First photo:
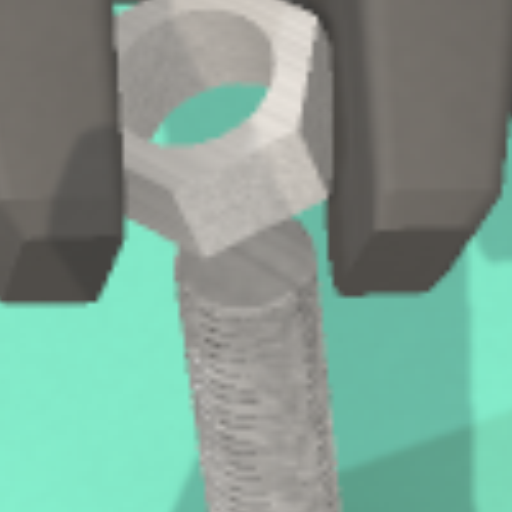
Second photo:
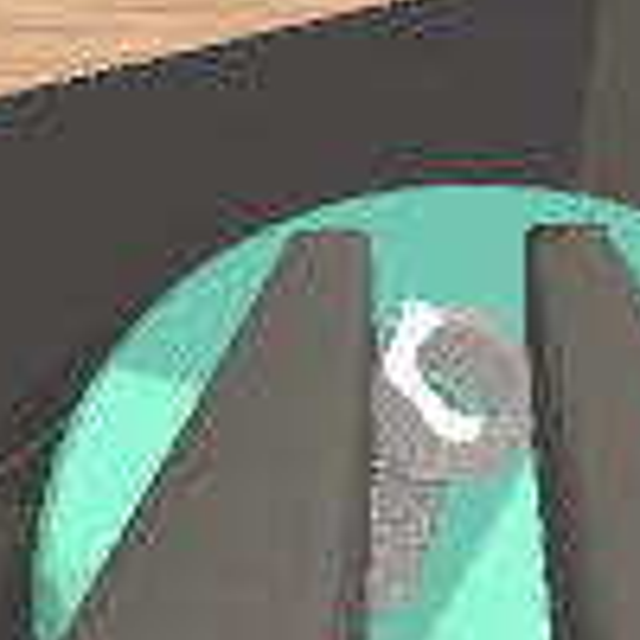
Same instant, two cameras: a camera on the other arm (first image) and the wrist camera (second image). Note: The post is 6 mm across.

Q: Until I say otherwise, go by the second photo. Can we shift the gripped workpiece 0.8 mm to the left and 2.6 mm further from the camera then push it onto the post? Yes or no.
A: No. Tilt the gripped workpiece's upper end 11° to the left and 4° nearer to the camera, pivoting on its bottom. Then make that move, and slide it straight on.
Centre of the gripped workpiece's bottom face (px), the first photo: (226, 150)
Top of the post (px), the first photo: (244, 255)
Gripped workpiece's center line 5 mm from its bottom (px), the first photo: (193, 78)
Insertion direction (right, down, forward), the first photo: [0.00, 0.65, 0.76]
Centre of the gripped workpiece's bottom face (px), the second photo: (437, 416)
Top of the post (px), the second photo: (425, 414)
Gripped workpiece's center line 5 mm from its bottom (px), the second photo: (466, 371)
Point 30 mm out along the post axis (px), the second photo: (519, 92)
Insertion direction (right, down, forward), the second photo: [-0.12, 0.66, 0.75]
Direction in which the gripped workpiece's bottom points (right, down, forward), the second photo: [-0.31, 0.64, 0.70]
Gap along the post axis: 3.7 mm
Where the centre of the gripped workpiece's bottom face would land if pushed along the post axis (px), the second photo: (427, 449)
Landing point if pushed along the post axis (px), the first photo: (233, 205)
